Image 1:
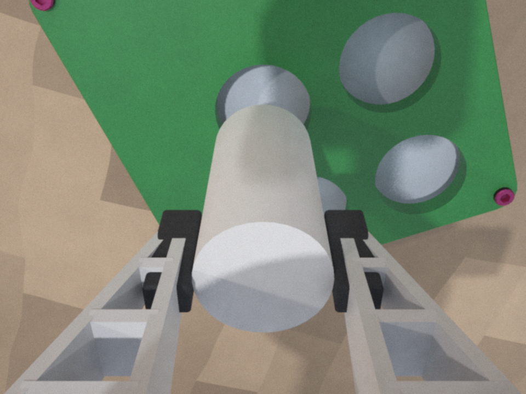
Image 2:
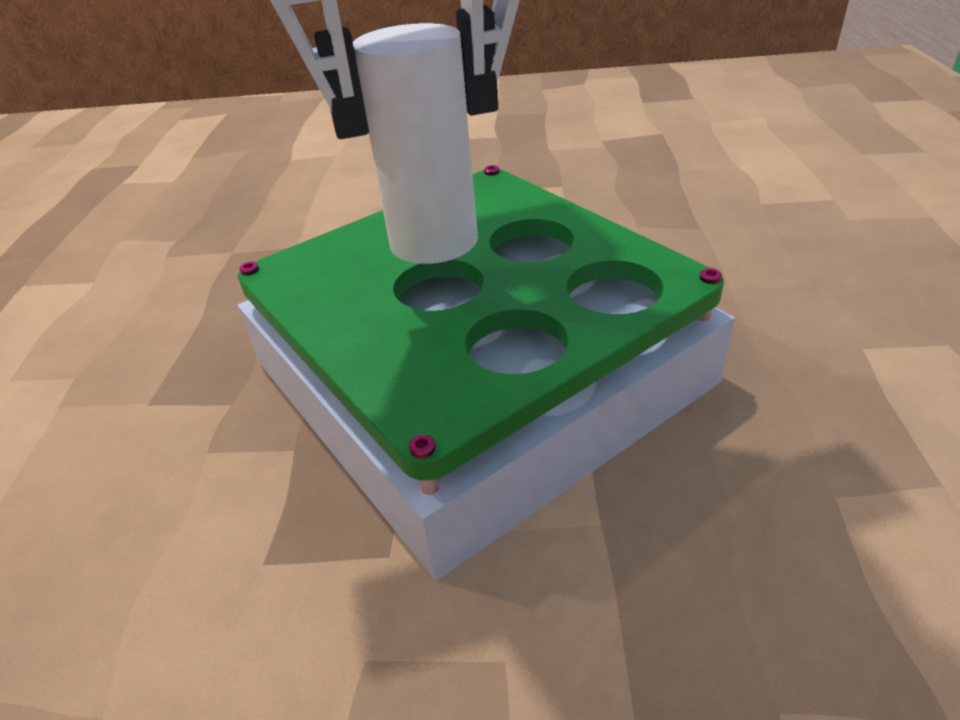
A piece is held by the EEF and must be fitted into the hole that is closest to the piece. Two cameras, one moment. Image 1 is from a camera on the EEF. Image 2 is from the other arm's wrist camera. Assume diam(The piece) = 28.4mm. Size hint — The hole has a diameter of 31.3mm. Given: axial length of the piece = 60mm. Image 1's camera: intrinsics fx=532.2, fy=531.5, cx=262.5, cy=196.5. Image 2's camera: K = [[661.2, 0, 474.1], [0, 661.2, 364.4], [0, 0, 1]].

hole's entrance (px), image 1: (263, 112)
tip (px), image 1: (262, 149)
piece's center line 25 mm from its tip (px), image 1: (262, 192)
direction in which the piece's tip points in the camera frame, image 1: [0.00, -0.51, 0.86]
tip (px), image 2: (433, 239)
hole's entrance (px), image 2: (438, 283)
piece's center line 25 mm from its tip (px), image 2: (423, 165)
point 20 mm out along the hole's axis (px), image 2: (431, 232)
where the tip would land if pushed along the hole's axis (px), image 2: (440, 289)
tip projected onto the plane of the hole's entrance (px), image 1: (262, 123)
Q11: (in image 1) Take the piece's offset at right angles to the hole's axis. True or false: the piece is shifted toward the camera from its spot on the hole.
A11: False
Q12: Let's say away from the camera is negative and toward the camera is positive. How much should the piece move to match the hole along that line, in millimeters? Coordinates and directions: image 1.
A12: +4 mm
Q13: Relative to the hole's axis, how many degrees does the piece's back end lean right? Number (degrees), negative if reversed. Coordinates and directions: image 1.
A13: 0
